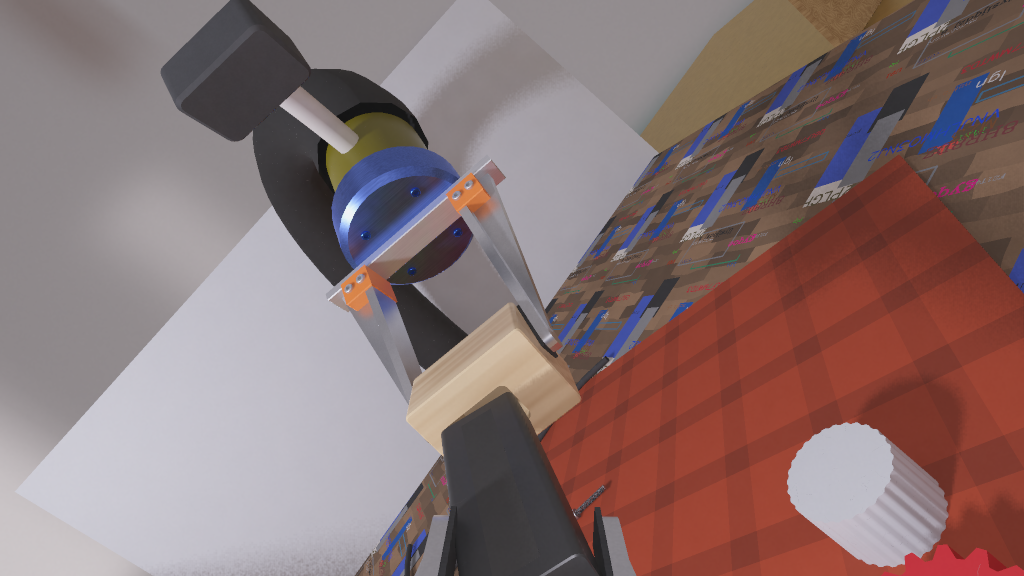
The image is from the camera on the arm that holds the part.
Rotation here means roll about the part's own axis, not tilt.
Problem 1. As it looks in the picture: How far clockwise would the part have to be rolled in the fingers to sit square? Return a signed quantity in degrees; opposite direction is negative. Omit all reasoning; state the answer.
+29
